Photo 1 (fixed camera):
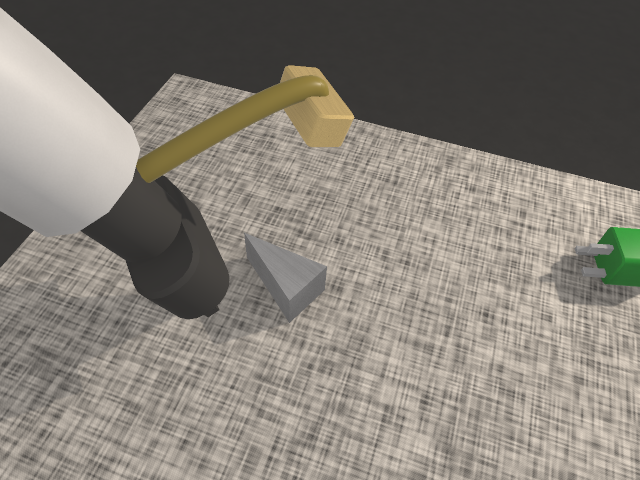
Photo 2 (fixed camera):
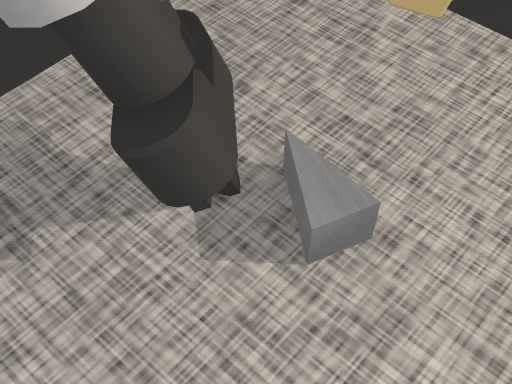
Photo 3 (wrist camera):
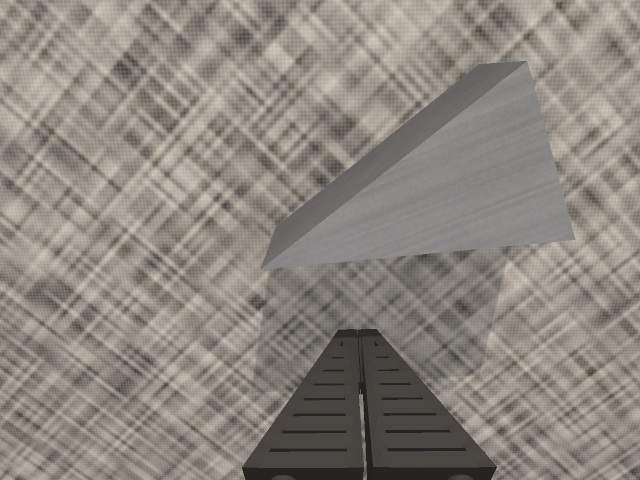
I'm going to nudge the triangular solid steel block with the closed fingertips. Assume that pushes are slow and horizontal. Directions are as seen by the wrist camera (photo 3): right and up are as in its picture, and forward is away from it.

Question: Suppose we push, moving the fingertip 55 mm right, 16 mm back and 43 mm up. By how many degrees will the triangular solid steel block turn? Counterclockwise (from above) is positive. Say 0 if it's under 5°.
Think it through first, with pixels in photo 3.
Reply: The push goes from [357, 335] to [577, 180].
In photo 3, it goes mostly right.
The center of mass is at [434, 180]. Projected to the push's height, it's at [429, 175].
The push's line passes below the center of mass.
Pushing right, below the center of mass, turns it counterclockwise.
Answer: 16

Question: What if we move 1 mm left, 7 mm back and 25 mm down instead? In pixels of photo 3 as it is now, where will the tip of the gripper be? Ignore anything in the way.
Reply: [354, 430]

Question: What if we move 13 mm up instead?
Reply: [357, 291]
